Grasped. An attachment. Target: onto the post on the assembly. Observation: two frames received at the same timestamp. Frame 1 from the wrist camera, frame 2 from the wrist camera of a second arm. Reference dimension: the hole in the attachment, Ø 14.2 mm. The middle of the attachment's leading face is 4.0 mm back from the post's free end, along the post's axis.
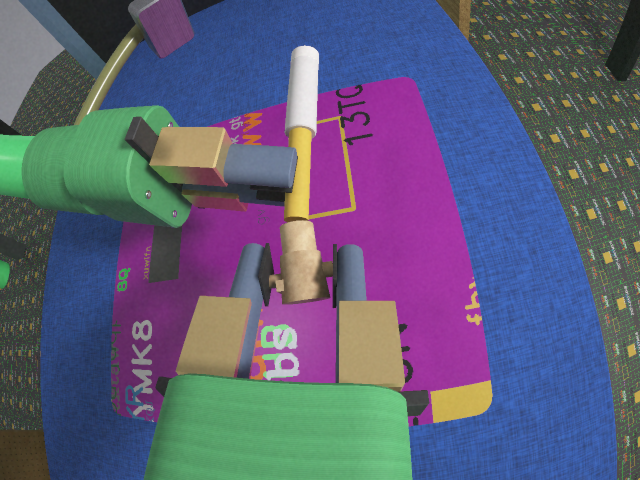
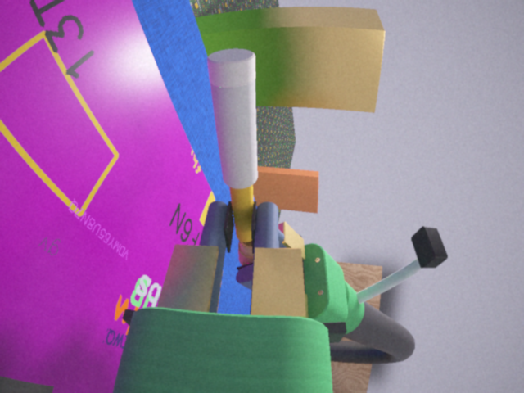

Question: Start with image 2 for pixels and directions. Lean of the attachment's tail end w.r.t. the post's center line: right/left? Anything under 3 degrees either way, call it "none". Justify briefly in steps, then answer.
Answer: Leading end at (250,236)
30 mm back along its center line: (252,252)
If it were straight, that would be at (252,257)
The difference has a component of 0.7 px right
At about 1.25 px/mm, that's 0.7 / 1.25 = 0.6 mm
Its tail end leans asin(0.6 / 30) = 1° that way, so its leading end points left
Final answer: none

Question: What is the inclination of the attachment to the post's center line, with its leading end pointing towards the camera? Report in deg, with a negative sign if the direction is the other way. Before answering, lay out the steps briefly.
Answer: Leading end at (250,236)
30 mm back along its center line: (252,252)
If it were straight, that would be at (252,257)
The difference has a component of 5.1 px farther from the camera
At about 1.07 px/mm, that's 5.1 / 1.07 = 4.8 mm
Its tail end leans asin(4.8 / 30) = 9° that way, so its leading end points closer to the camera
Final answer: 9

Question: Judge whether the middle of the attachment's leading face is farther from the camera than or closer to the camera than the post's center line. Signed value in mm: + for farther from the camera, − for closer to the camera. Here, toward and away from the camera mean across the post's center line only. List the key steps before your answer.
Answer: Image 2: leading end at (250,236), post at (245,234)
Image 1: leading end at (296,225), post at (296,220)
Let g be the gap along the axis, d the offset away from image 2's camera, and s the offset to the right in image 2
s ≈ 3.4 mm
In image 2 it looks 2.2 mm out along the axis: 0.57 g - 0.82 d + 0.01 s = 2.2
In image 1 it looks 2.8 mm out along the axis: 0.95 g - 0.3 s = 2.8
Solving: g = 4.0 mm, d = 0.2 mm
Final answer: 0.2
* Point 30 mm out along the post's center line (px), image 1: (294,276)
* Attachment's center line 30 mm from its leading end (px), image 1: (303,283)
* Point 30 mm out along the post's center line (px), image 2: (247,256)
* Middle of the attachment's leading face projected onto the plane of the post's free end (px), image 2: (250,233)
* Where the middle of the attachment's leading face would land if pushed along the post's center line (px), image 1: (296,218)
